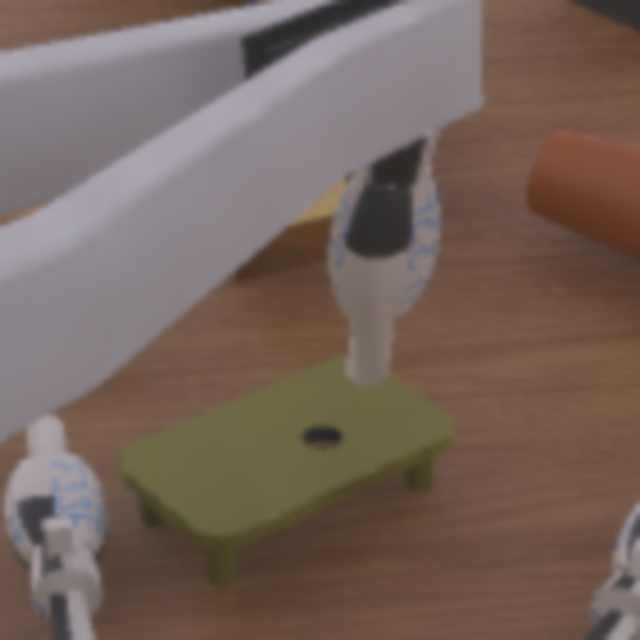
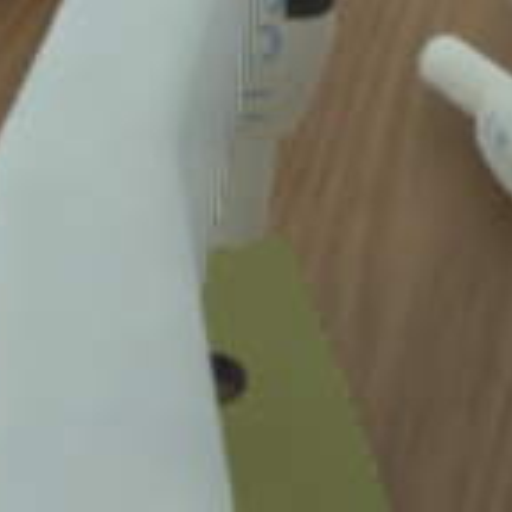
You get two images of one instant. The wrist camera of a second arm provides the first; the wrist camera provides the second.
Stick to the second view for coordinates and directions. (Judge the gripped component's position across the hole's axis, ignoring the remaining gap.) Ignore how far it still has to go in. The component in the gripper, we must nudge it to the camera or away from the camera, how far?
To the camera, 7 mm.
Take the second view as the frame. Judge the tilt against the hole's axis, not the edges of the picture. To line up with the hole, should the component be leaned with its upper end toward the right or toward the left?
Its upper end should be leaned toward the left.
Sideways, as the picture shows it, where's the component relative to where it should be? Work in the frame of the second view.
Too far right
